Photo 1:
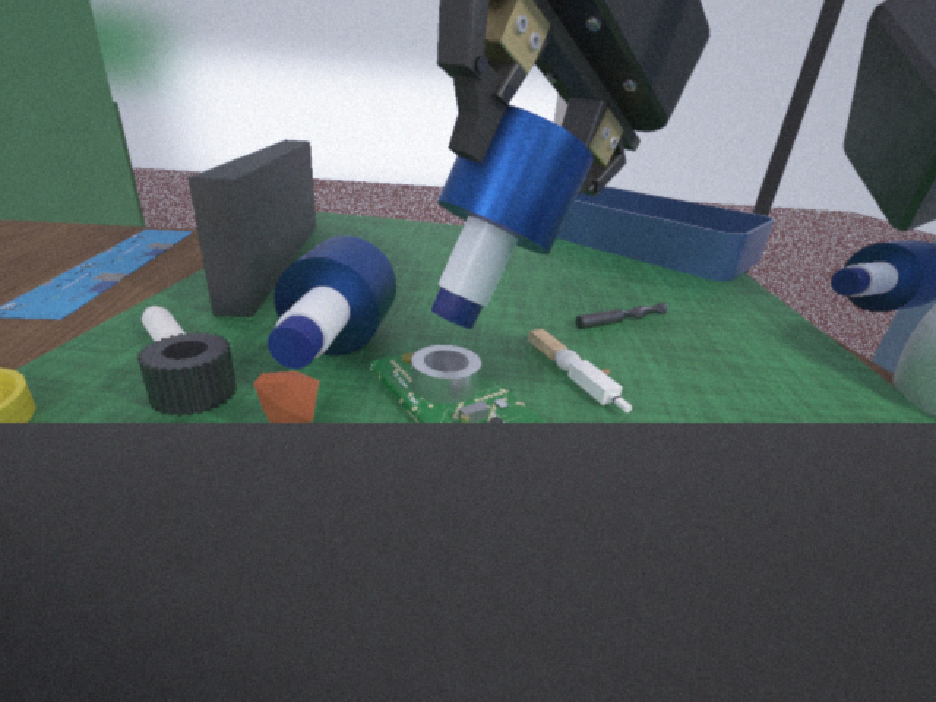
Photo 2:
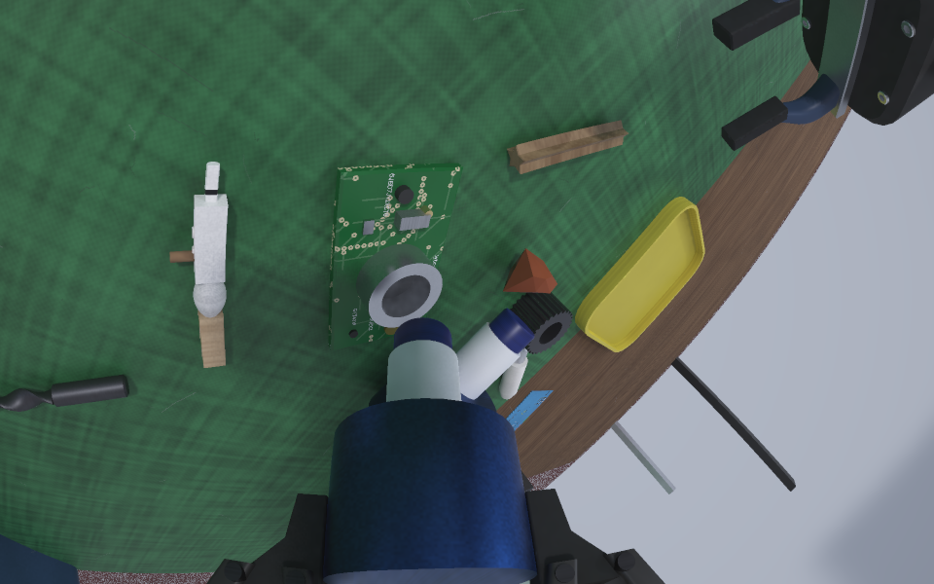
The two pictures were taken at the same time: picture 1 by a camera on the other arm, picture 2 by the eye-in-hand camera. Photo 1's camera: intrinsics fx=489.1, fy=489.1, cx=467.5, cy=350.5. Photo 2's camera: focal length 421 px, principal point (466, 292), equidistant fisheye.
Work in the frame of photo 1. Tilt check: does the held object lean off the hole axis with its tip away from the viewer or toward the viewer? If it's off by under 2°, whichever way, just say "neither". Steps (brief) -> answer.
If it were straight, the held object would be seen about 66° from end-on
It's seen about 84° from end-on
Its rear end leans 84 - 66 = 18° away from the viewer, so its tip points toward the viewer
Answer: toward
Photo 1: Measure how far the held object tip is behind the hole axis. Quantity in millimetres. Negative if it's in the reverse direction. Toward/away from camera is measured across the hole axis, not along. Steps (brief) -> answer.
Photo 1: tip at (451, 319), hole at (446, 360)
Photo 2: tip at (422, 336), hole at (406, 296)
Let g be the gap along the axis, d the offset away from photo 1's camera, and s the offset to the right in photo 1
s ≈ 0.8 mm
In photo 1 it looks 16.6 mm out along the axis: 0.88 g + 0.48 d = 16.6
In photo 2 it looks -3.0 mm across the axis (right is positive): -0.91 d - 0.41 s = -3.0
Solving: g = 17.3 mm, d = 2.9 mm
Answer: 2.9
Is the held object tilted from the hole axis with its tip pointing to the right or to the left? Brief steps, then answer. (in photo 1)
Tip at (451, 319)
50 mm back along its center line: (504, 203)
If it were straight, that would be at (459, 192)
The difference has a component of 47.3 px to the right
At about 2.67 px/mm, that's 47.3 / 2.67 = 17.7 mm
Its rear end leans asin(17.7 / 50) = 21° that way, so its tip points to the left
Answer: left
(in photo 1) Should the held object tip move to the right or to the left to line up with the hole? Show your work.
Tip at (451, 319), hole at (446, 360)
Gap along the axis ≈ 17.3 mm
Pushed straight in, it lands at (448, 357)
Its miss has a component of 2.0 px to the right
Scale that way ≈ 2.39 px/mm
Offset = 2.0 / 2.39 = 0.8 mm
Answer: left
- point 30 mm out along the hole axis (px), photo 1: (451, 293)
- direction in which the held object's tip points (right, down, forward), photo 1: [-0.42, 0.90, 0.14]
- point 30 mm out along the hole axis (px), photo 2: (449, 358)
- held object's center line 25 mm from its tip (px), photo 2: (423, 401)
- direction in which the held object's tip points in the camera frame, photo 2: [-0.08, -0.68, 0.73]
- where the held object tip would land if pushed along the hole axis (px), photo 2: (399, 302)
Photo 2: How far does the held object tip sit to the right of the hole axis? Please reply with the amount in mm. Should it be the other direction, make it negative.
-3.0
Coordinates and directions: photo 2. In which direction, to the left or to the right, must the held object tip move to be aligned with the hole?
right
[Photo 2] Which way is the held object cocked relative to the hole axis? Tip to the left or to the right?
right
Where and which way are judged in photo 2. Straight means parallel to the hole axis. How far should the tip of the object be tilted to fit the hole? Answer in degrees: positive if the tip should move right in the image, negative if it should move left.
-24°
